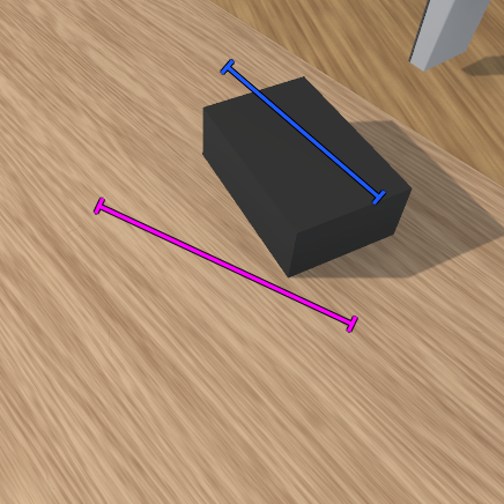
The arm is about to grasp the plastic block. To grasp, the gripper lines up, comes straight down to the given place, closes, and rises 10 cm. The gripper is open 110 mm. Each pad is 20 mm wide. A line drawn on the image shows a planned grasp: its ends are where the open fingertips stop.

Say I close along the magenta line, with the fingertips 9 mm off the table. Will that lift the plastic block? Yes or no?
No
